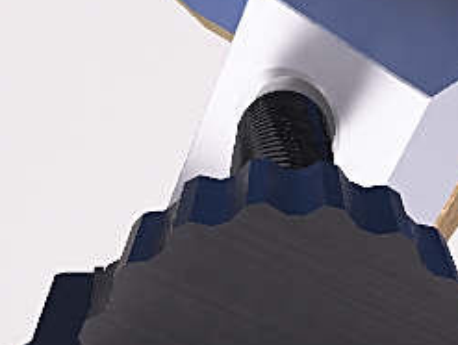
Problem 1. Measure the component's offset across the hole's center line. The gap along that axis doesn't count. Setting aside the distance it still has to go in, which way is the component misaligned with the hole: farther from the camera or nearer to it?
Nearer
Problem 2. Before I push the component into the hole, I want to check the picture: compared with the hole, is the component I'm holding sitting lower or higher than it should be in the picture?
lower
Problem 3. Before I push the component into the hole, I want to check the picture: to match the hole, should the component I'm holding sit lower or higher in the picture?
higher
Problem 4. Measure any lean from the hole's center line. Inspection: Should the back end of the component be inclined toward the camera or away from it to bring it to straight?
The back end should be inclined 27° away from the camera.
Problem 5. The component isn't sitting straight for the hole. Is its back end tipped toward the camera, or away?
Toward
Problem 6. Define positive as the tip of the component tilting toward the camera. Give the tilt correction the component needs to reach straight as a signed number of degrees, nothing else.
27
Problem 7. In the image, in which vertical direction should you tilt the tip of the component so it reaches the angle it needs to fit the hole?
Down
